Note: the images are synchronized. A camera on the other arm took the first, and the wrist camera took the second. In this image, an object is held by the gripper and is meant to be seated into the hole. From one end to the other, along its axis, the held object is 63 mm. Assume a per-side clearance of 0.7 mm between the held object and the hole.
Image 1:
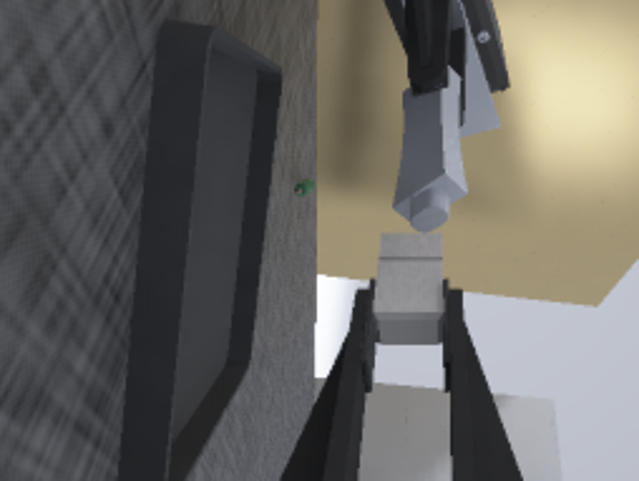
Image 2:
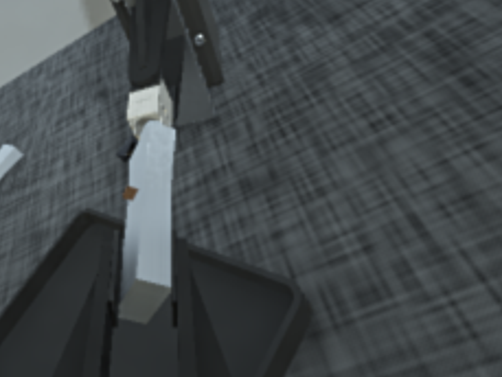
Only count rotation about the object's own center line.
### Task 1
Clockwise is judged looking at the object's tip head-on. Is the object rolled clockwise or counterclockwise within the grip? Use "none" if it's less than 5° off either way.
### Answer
Counterclockwise
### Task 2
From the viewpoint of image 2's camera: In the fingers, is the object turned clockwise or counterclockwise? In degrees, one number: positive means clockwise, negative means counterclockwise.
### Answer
22
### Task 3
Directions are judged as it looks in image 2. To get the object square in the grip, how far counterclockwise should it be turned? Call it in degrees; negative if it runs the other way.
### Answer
22
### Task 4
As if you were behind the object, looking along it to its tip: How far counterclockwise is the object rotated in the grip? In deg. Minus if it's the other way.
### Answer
-22
